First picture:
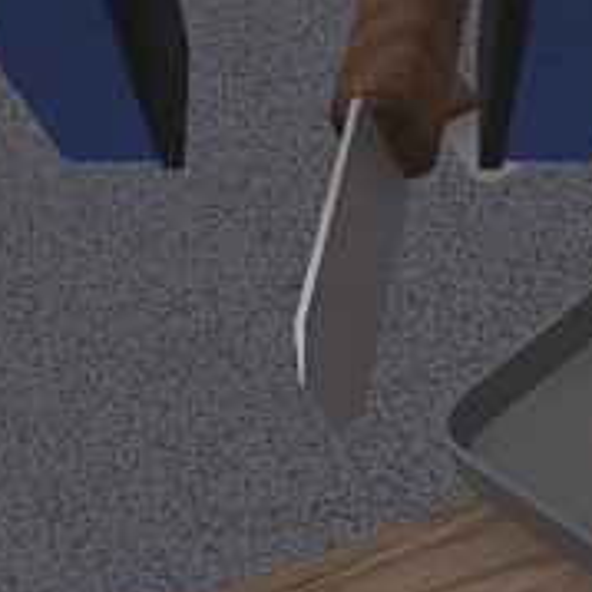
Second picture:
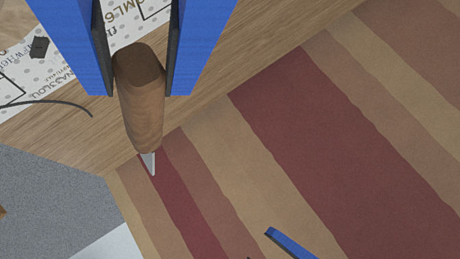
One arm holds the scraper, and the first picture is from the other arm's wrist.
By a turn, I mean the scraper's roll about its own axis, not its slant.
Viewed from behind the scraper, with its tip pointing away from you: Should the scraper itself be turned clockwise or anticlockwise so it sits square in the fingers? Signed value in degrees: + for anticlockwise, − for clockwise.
-28.0
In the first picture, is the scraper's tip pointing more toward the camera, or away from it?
Toward
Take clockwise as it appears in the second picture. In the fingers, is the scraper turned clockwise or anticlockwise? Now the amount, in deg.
Anticlockwise, 28.0°
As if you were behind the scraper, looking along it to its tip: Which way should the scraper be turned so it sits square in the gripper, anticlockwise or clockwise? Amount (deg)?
Clockwise, 28.0°
